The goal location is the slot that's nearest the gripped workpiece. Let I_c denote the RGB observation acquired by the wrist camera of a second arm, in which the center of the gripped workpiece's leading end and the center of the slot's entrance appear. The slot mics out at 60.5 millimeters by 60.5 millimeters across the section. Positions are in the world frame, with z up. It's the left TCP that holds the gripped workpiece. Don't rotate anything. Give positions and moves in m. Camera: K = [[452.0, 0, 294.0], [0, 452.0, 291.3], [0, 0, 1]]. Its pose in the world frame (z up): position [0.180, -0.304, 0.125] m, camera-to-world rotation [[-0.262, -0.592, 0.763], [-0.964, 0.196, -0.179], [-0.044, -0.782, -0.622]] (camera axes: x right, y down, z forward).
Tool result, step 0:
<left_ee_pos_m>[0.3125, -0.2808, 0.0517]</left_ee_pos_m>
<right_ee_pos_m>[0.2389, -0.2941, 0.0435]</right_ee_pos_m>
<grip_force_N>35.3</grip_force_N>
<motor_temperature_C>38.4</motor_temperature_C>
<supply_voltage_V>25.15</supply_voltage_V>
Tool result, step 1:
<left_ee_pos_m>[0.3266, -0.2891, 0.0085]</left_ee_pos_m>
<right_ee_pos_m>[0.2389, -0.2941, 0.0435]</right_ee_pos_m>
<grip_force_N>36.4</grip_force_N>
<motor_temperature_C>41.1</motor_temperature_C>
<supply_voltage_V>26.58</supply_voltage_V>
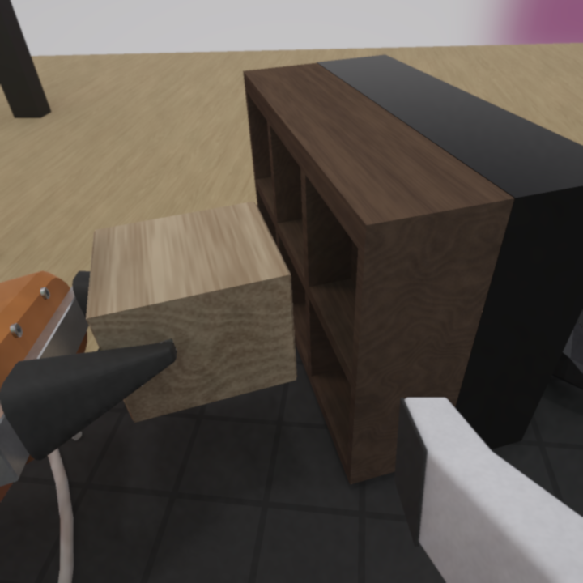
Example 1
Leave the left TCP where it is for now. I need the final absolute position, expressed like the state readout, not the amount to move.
[0.3266, -0.2891, 0.0085]

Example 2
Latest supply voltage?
26.58 V
